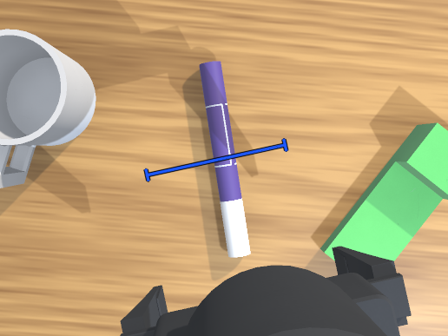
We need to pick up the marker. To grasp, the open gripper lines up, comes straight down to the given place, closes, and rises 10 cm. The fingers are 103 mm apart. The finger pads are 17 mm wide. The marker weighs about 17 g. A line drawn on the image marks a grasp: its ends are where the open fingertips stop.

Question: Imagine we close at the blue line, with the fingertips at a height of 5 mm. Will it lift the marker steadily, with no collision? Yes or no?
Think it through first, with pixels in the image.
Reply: Open fingertips: (147, 175) and (285, 145)
Way in: clear.
The fingers overlap it by 11 mm from their tips.
Width at the pads: 15 mm
Once gripped, the pads press on it head-on.
Weight: about 17 g
Center of mass: (224, 159), 1 mm horizontally from the middle of where it's gripped
The pads can hold that.
Answer: Yes
